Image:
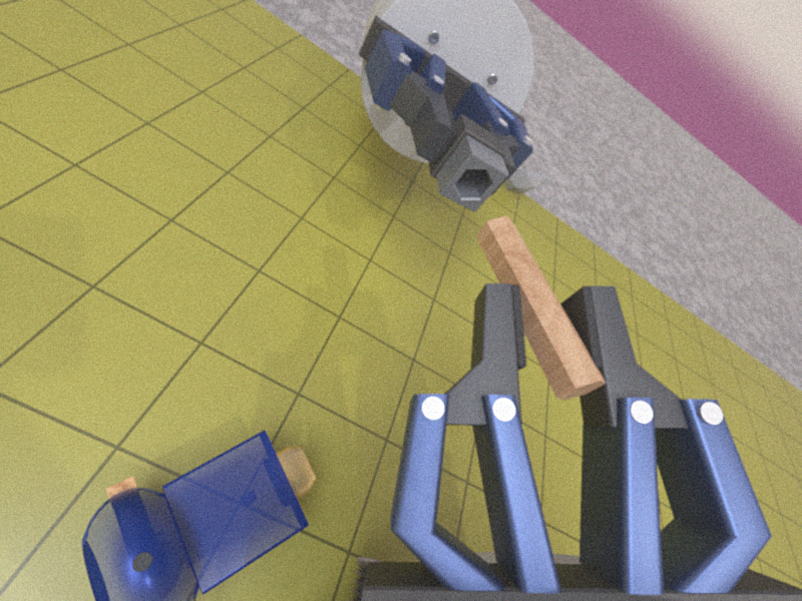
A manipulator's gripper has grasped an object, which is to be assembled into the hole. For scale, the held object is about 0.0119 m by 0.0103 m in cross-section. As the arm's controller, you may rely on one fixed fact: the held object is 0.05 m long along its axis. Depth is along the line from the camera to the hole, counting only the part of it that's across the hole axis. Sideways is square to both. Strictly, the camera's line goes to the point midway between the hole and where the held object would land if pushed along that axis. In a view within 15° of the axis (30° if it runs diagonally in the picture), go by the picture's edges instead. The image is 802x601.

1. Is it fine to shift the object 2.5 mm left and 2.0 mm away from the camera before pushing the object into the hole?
No. Tilt the object's rear end 10° left and 12° towards the camera, pivoting on its leading end. Turn it 9° clockwise, as seen from its rear end. Then make that move, and slide it straight in.
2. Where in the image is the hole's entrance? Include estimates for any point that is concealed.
[473, 185]
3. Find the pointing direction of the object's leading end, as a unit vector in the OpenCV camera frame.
[-0.27, -0.82, 0.51]
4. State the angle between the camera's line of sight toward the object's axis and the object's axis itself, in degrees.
55°
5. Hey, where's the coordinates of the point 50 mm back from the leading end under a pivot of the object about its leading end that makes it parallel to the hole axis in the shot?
[540, 384]
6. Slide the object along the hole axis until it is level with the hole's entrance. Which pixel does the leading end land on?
[479, 178]
